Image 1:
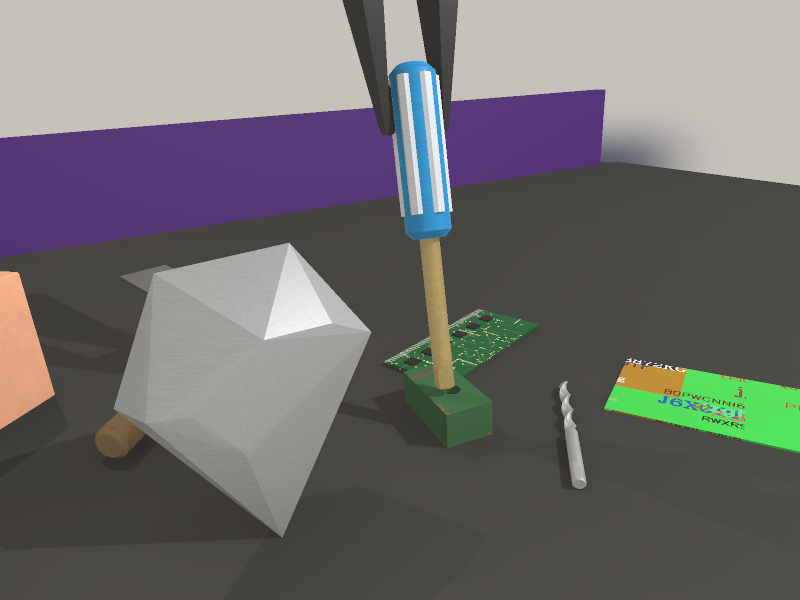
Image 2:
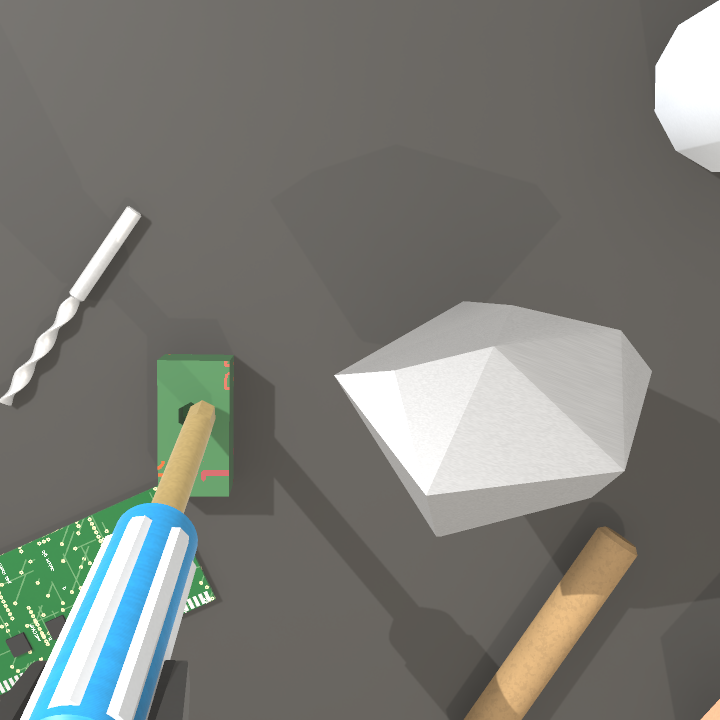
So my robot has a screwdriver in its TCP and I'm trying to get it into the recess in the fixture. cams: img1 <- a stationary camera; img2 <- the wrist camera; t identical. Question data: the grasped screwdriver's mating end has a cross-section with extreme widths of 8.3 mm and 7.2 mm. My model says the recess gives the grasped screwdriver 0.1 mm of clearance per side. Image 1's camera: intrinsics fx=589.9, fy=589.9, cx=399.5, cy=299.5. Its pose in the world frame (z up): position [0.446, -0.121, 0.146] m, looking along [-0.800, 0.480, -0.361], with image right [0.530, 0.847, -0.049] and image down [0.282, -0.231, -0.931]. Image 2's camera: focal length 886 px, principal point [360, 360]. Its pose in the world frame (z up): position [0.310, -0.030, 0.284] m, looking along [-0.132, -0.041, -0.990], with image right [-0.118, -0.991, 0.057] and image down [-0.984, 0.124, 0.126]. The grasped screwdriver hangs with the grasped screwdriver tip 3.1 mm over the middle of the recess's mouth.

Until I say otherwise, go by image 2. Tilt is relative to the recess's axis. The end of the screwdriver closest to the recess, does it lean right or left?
It leans right.
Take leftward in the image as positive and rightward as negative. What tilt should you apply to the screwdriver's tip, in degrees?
3°
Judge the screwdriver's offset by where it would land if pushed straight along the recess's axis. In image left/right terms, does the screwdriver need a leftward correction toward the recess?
Yes
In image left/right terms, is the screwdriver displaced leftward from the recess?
No
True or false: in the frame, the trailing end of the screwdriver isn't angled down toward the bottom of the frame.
False
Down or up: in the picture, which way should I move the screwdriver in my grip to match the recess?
down
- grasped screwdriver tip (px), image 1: [445, 387]
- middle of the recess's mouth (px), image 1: [451, 389]
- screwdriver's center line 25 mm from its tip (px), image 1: [439, 330]
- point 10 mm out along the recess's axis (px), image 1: [451, 369]
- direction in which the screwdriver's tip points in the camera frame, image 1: [0.11, 0.99, 0.10]
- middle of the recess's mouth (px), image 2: [190, 415]
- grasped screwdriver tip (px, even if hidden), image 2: [203, 411]
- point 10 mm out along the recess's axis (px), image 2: [186, 422]
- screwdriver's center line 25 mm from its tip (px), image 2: [188, 451]
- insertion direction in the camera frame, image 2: [-0.06, -0.13, 0.99]
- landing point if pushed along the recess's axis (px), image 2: [204, 410]
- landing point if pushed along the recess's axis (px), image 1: [445, 393]
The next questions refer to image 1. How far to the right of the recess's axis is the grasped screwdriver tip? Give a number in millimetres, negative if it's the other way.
-2.8
